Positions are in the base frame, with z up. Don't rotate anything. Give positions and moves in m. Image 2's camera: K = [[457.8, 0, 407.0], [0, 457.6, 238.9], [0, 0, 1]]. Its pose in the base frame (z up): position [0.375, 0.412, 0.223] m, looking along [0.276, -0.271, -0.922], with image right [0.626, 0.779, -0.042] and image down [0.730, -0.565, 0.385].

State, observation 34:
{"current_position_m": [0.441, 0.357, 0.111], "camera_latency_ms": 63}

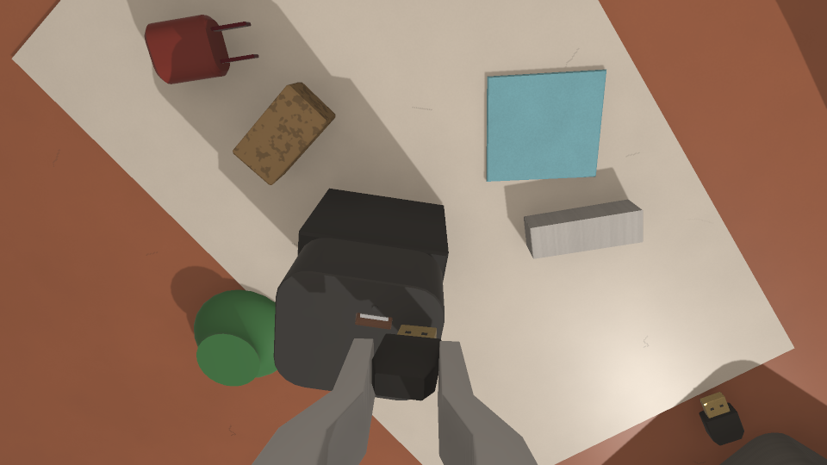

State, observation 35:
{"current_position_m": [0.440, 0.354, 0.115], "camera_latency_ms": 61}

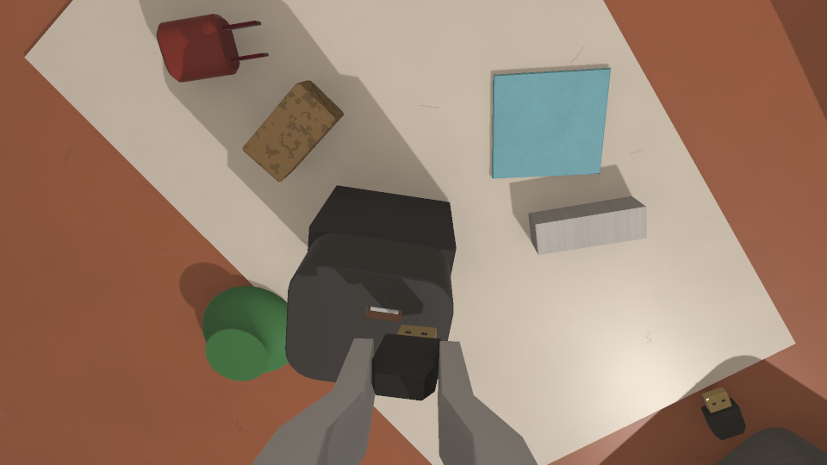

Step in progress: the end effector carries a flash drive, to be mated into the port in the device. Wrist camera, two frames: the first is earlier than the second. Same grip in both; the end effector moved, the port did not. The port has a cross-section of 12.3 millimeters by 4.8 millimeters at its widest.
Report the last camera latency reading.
61 ms
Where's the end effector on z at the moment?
0.115 m
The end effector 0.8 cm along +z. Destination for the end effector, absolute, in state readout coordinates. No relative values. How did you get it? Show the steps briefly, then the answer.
Now at [0.440, 0.354, 0.115]
Move by [0.000, 0.000, 0.008]
x: 0.440 + 0.000 = 0.440
y: 0.354 + 0.000 = 0.354
z: 0.115 + 0.008 = 0.123
So: [0.440, 0.354, 0.123]
